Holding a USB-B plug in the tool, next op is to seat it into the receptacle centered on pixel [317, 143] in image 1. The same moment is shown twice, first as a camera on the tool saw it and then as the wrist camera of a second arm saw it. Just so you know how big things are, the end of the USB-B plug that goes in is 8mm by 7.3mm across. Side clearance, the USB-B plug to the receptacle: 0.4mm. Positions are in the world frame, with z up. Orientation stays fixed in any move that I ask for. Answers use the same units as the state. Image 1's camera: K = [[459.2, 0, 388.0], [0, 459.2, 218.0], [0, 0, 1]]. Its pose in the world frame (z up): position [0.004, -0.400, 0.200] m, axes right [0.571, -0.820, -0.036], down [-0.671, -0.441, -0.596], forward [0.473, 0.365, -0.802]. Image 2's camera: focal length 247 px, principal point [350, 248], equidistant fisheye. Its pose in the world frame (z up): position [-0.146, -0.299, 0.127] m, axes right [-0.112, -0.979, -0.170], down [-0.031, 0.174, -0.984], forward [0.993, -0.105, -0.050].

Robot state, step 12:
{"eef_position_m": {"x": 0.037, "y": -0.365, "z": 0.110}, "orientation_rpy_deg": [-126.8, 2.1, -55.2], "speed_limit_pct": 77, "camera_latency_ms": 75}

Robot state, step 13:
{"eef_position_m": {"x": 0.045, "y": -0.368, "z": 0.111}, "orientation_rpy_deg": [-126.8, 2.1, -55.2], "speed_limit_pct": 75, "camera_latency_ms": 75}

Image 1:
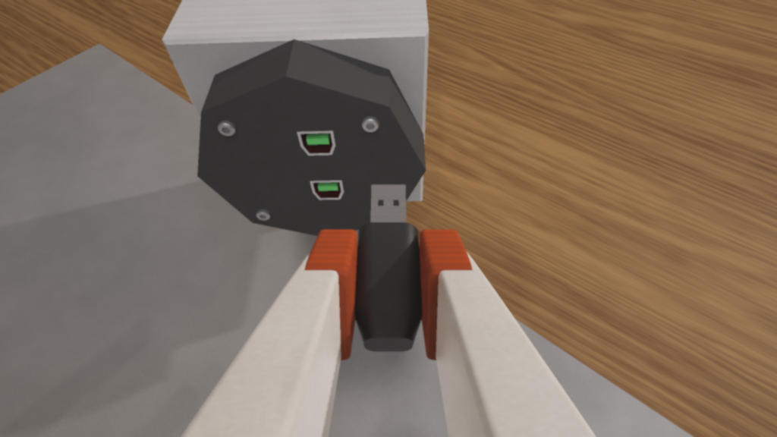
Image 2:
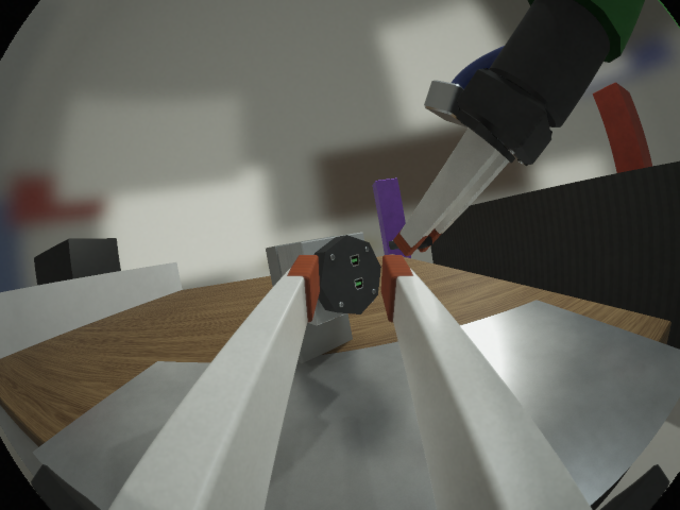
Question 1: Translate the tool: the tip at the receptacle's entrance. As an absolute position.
{"x": 0.055, "y": -0.335, "z": 0.103}

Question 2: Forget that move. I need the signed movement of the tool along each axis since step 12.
{"x": 0.008, "y": -0.003, "z": 0.001}
